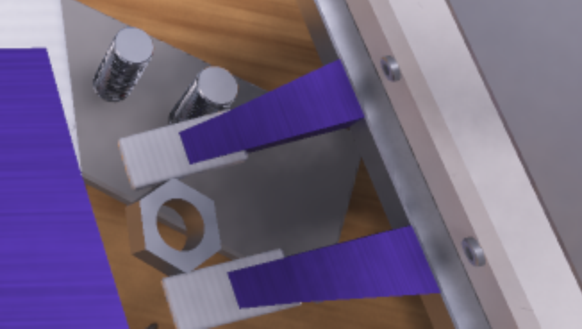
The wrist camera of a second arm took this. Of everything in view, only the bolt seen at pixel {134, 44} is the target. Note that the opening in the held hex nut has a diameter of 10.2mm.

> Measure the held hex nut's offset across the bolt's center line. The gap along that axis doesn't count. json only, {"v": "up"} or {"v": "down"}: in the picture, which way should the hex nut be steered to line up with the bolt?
{"v": "up"}

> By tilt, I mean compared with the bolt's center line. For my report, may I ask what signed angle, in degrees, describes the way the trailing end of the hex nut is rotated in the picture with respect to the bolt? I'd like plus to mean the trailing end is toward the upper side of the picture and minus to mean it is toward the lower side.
-6.0°
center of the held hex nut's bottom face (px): (163, 230)
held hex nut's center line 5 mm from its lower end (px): (173, 227)
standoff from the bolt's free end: 2.9 mm
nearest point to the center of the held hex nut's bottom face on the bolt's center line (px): (137, 39)
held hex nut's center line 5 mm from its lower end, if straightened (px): (170, 224)
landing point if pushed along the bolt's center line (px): (160, 234)
